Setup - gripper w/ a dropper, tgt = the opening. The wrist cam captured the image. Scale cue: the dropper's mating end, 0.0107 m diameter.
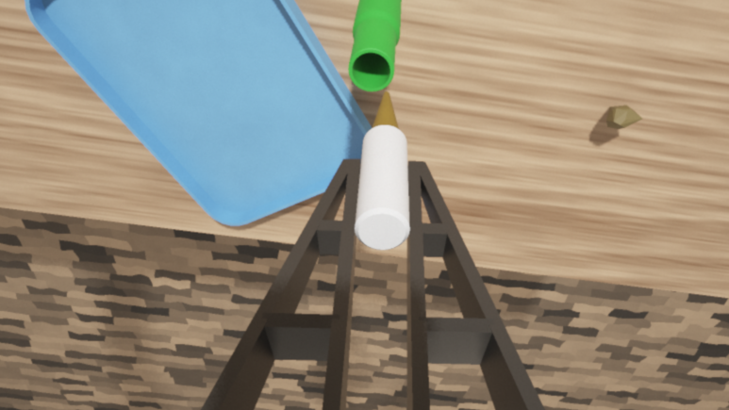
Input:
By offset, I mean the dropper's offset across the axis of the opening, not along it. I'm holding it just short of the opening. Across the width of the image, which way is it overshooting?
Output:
To the right.

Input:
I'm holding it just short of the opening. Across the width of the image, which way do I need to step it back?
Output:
To the left.

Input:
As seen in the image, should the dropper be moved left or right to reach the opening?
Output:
Left

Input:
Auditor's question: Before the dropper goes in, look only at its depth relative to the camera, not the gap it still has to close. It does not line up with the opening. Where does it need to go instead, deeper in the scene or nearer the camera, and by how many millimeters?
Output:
Deeper in the scene, 5.4 mm
